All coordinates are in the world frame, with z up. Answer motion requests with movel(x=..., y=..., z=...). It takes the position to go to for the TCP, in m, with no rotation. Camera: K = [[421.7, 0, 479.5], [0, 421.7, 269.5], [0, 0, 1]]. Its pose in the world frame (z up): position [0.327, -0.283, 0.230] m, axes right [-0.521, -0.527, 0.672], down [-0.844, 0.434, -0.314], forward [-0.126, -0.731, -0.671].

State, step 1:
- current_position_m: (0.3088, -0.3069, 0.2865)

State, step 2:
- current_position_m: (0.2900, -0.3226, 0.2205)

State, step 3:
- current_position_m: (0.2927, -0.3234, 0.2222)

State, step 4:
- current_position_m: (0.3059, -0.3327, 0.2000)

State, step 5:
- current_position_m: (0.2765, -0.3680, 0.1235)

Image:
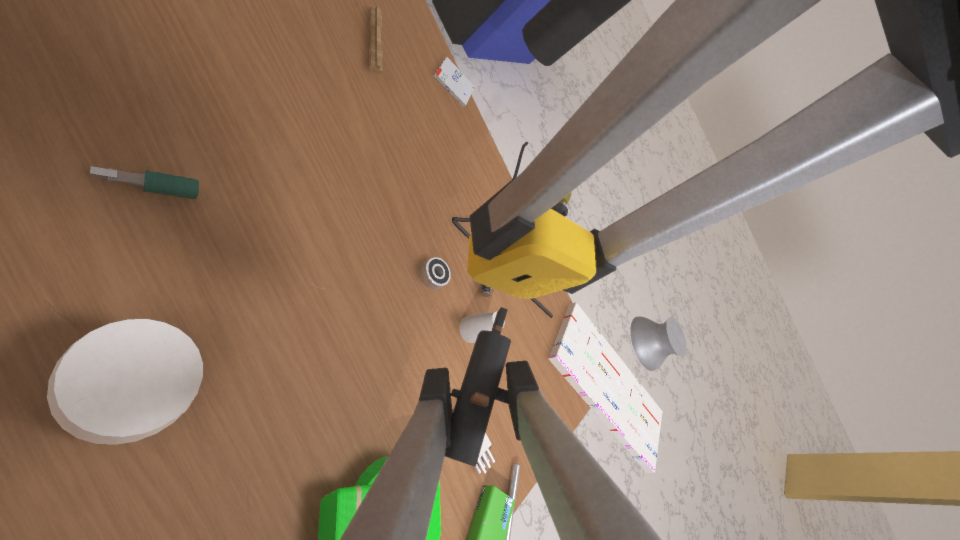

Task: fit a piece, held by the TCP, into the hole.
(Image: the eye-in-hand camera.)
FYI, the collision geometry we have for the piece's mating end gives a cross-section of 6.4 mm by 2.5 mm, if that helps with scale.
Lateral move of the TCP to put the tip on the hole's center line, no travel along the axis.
movel(x=0.2758, y=-0.3681, z=0.1319)
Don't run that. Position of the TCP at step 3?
(0.2927, -0.3234, 0.2222)
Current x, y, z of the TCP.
(0.2765, -0.3680, 0.1235)
